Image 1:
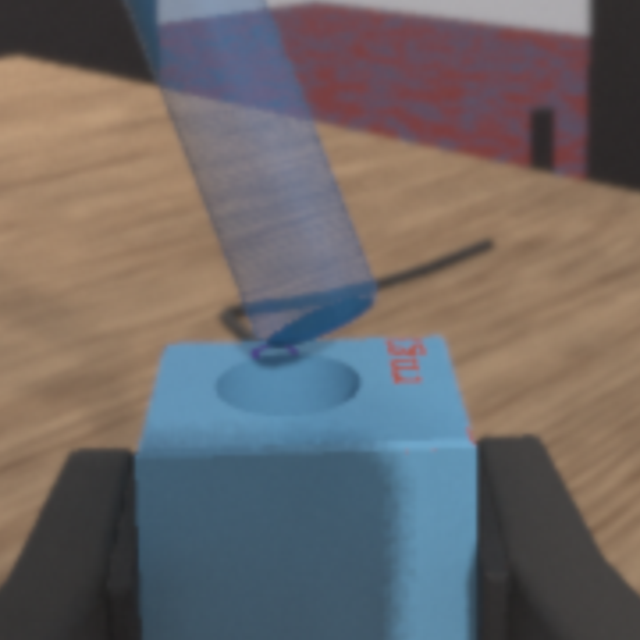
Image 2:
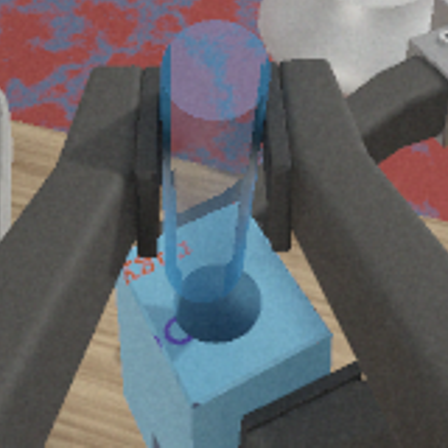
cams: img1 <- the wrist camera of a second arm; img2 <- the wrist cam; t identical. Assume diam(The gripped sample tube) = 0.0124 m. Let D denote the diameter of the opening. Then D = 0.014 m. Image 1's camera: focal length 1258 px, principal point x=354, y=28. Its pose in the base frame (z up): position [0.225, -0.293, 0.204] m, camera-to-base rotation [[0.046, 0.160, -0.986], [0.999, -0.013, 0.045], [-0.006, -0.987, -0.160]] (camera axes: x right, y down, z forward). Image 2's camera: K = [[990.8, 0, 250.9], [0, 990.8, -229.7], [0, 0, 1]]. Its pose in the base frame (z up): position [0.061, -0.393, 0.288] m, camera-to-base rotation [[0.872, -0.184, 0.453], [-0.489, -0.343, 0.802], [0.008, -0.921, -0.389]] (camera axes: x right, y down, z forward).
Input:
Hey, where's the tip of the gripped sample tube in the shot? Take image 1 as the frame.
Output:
x=320, y=321
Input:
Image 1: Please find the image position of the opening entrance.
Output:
x=288, y=383
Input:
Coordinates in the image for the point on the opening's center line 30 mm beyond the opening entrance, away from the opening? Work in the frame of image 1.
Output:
x=282, y=75
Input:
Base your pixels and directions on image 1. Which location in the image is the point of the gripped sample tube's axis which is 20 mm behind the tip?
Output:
x=245, y=127
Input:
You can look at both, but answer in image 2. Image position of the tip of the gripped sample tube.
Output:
x=203, y=261
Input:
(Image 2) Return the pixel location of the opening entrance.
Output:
x=217, y=302
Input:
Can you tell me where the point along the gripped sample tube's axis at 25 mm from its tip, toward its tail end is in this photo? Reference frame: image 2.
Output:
x=207, y=196
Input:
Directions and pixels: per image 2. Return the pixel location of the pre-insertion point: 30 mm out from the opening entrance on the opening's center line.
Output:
x=214, y=155
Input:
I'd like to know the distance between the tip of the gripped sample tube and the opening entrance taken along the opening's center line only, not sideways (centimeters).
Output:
0.58
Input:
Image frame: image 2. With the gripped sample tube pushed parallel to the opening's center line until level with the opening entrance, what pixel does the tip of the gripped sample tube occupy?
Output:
x=204, y=288
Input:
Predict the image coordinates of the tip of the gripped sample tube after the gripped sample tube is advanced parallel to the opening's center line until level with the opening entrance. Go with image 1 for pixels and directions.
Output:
x=321, y=379
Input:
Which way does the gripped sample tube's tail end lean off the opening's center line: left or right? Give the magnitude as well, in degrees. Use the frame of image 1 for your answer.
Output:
20.1° left
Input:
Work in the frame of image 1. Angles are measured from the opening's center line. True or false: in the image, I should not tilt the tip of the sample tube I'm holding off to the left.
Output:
False
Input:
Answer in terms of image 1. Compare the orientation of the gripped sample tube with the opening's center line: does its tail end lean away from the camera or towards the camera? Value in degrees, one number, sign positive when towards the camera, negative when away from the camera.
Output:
-7.8
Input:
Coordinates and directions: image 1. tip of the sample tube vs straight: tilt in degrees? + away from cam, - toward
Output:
-7.8°
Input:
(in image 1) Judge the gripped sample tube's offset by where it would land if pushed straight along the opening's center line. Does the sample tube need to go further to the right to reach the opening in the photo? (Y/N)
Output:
N
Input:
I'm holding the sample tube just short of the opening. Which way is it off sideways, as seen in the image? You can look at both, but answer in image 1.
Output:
Right.
